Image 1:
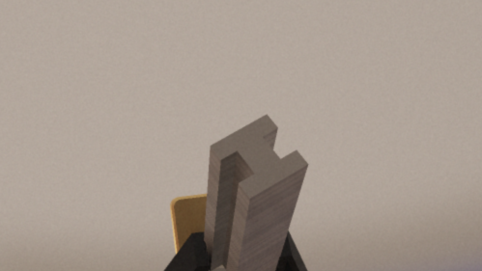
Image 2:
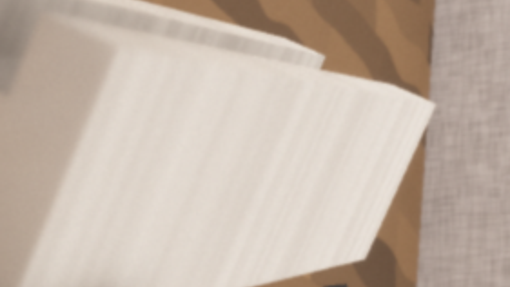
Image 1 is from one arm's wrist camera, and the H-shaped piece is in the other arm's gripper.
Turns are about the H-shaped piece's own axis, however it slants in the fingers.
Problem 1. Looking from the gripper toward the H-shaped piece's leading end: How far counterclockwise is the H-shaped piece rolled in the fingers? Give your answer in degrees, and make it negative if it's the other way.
-25
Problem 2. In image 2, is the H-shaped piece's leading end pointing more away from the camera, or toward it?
away
